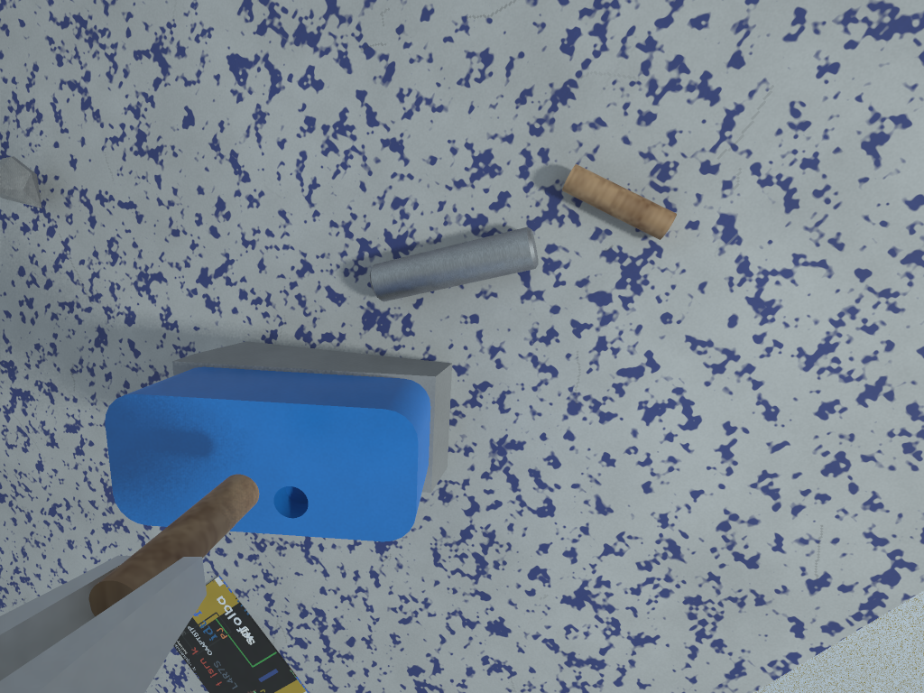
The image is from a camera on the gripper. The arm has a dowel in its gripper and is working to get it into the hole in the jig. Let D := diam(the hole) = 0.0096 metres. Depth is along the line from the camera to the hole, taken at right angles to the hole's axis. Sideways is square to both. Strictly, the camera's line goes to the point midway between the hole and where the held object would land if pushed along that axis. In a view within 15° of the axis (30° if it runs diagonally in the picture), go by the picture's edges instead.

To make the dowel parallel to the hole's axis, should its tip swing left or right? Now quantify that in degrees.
2° left

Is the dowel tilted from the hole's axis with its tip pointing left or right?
Right

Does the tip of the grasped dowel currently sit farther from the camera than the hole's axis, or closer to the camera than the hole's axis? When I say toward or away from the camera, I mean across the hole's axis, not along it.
Closer

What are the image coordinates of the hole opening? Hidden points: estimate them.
x=291, y=502

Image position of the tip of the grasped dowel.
x=240, y=491

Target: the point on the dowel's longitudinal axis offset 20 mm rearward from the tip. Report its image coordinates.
x=178, y=548

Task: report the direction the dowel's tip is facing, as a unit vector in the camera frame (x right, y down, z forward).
[0.08, -0.19, 0.98]

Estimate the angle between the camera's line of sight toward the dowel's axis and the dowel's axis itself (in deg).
41

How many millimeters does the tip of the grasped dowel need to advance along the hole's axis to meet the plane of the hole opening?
20 mm

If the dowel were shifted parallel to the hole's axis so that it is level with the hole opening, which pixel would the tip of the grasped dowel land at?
x=280, y=453

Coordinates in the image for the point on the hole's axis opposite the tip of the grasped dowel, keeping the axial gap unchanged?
x=254, y=549
